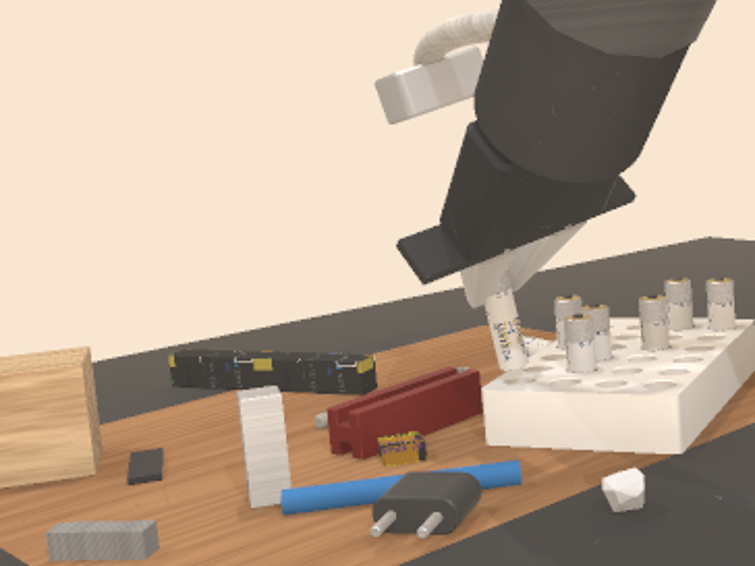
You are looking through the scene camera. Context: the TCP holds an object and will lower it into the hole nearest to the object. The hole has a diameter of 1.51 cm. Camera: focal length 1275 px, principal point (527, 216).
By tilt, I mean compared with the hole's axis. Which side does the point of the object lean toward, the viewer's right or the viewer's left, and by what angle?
The viewer's right, 8.5°
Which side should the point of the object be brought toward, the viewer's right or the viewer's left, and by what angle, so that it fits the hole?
The viewer's left, 8.5°
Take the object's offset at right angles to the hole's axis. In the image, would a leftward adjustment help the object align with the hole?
No
